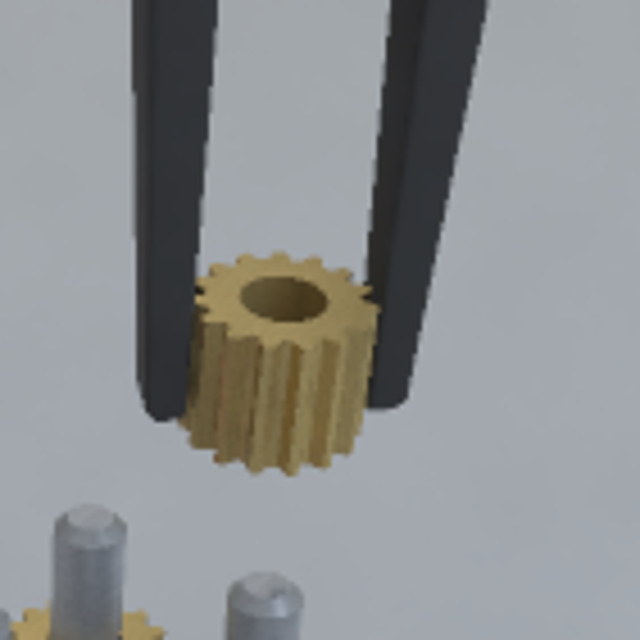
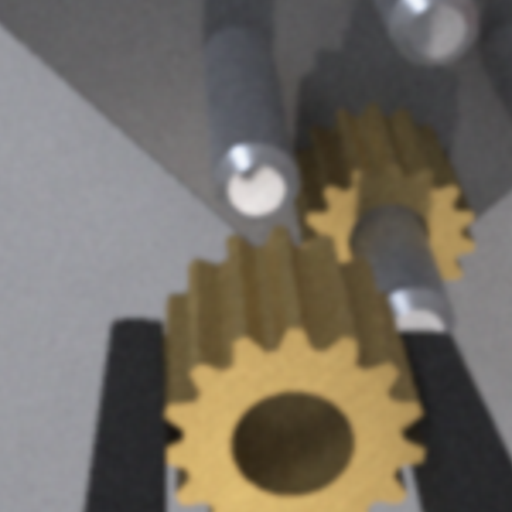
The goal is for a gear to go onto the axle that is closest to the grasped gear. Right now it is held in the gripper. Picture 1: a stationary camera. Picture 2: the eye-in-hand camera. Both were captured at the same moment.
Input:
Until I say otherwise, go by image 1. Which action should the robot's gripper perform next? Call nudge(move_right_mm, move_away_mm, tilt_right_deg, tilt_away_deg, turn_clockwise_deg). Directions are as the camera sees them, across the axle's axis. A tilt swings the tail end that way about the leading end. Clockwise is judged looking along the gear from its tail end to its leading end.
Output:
nudge(1.7, -3.3, -1, 2, 0)
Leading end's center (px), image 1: (268, 424)
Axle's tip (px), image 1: (266, 584)
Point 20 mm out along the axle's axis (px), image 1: (277, 467)
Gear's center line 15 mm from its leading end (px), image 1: (279, 332)
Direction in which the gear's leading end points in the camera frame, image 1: [-0.02, 0.76, 0.65]
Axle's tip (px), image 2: (256, 190)
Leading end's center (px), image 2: (277, 329)
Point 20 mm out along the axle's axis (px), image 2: (269, 277)
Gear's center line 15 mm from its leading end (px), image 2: (288, 412)
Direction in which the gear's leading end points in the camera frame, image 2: [-0.01, -0.31, 0.95]
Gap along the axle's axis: 25 mm
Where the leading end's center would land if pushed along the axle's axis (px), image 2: (261, 215)
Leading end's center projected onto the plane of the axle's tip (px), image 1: (255, 570)
